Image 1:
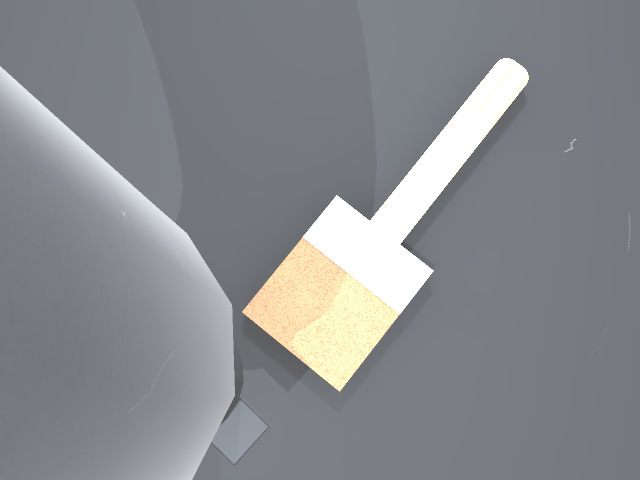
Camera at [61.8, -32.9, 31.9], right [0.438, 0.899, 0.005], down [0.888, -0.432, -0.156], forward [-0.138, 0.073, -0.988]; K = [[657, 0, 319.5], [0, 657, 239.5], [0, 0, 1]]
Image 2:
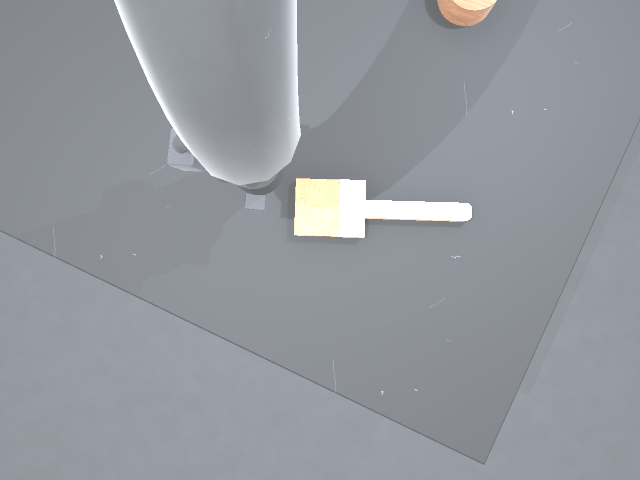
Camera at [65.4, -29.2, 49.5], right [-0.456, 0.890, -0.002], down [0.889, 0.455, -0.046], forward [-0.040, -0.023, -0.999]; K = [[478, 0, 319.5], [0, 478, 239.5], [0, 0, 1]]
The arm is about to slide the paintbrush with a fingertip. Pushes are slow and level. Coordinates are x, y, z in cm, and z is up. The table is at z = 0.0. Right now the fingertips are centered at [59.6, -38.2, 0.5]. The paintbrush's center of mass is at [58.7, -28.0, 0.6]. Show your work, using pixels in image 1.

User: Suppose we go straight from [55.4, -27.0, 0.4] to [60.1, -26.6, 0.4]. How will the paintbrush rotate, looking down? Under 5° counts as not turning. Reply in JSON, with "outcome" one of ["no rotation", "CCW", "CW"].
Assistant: Center of mass: [379, 240]
Path: [367, 172] to [419, 254]
Looking along the push, its line passes 1.3 cm left of the center of mass.
Pushing on the left turns it clockwise.
Answer: {"outcome": "CW"}
